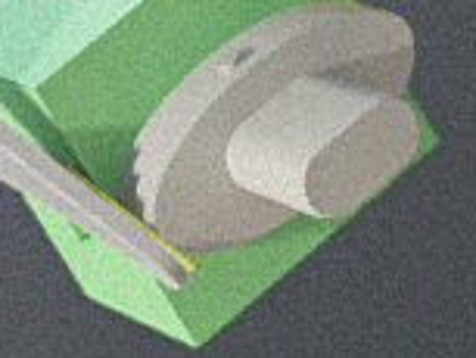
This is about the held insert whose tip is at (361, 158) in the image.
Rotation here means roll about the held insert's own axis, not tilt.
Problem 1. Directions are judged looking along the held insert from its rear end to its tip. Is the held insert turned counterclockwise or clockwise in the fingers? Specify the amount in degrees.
14 degrees counterclockwise
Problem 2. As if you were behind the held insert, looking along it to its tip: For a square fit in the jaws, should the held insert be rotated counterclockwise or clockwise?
clockwise
